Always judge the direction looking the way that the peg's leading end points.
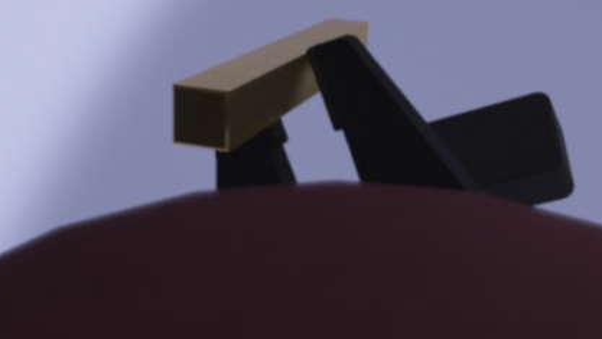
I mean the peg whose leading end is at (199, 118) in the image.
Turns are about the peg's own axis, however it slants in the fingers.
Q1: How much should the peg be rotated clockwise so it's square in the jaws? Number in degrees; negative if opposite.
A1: 23
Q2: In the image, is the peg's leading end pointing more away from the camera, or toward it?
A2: Toward
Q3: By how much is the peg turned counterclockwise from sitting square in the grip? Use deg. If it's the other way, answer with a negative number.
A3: 23
